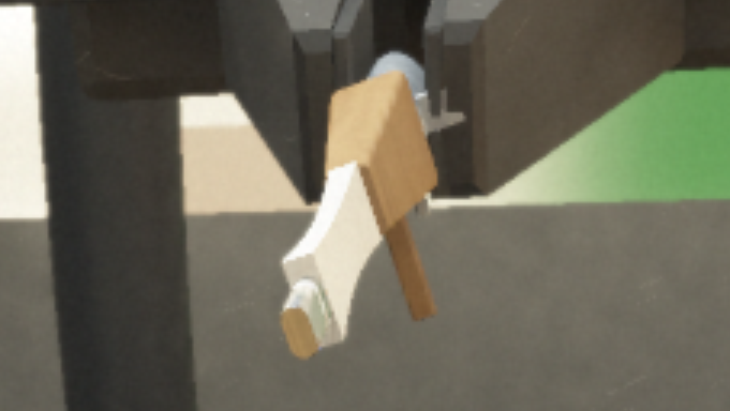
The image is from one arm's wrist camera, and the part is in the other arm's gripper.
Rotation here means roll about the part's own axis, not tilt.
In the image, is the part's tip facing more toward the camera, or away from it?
Toward
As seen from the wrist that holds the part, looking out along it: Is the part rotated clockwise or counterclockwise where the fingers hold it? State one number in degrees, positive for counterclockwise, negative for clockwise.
-16
